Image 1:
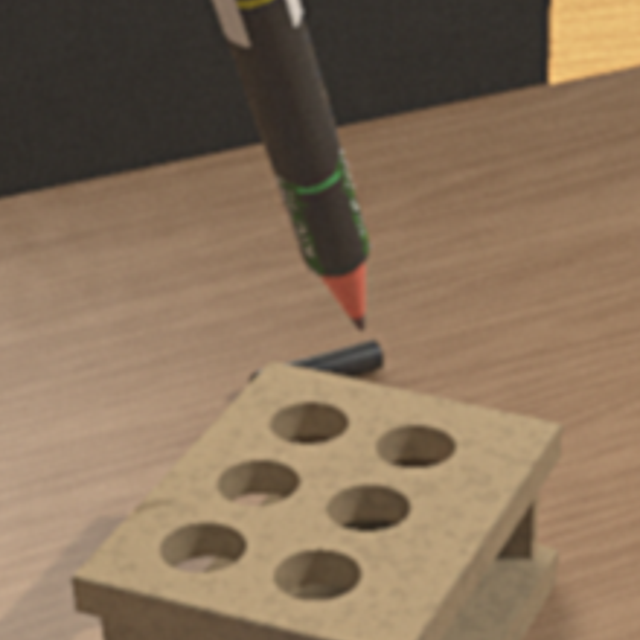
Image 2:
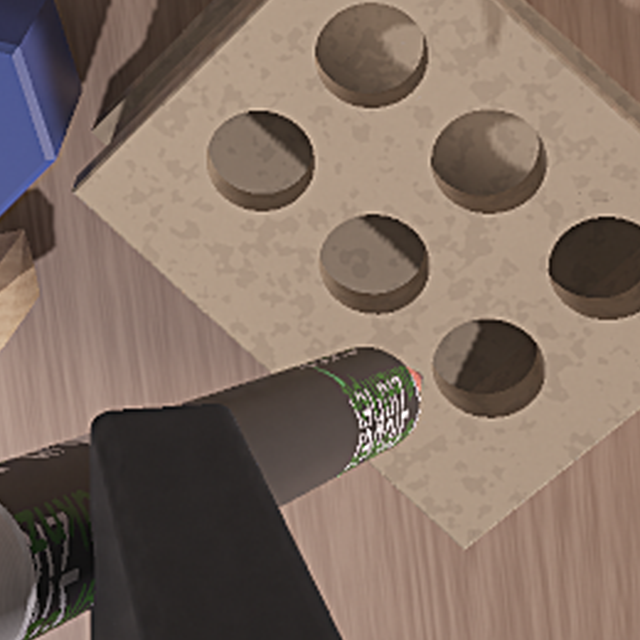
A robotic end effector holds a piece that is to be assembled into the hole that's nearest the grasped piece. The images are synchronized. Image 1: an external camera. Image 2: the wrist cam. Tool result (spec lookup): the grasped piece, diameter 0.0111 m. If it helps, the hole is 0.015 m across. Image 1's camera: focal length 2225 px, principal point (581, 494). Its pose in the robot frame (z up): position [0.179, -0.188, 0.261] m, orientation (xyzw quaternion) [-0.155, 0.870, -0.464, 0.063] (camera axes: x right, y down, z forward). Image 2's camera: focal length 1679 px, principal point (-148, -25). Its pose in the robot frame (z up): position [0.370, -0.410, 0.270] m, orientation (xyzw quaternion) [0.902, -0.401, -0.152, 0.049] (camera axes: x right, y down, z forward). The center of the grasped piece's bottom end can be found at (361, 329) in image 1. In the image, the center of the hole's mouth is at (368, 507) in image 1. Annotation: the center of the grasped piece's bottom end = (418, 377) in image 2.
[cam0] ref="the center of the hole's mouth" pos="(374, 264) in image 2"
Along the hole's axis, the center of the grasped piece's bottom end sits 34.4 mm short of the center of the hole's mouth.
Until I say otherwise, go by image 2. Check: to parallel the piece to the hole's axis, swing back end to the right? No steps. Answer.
yes

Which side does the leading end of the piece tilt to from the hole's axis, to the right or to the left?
right

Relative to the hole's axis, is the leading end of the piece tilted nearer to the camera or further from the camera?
further

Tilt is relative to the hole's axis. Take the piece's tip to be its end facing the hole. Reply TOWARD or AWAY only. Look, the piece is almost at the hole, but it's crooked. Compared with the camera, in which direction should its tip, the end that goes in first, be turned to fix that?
TOWARD

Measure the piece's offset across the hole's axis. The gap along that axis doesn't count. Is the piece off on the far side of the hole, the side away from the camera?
Yes

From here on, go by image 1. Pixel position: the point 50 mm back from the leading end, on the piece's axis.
(299, 134)

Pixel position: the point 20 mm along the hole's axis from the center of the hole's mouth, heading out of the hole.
(366, 411)

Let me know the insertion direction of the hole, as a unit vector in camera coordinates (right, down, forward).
[-0.03, 0.83, 0.56]

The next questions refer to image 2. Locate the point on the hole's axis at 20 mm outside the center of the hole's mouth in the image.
(383, 322)

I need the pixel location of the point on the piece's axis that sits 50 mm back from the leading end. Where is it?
(286, 432)

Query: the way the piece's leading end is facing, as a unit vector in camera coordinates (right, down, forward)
[0.53, 0.09, 0.84]

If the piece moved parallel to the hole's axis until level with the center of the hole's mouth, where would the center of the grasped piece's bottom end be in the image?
(397, 269)

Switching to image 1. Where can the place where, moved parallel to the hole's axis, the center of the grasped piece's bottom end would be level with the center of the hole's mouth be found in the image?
(365, 497)
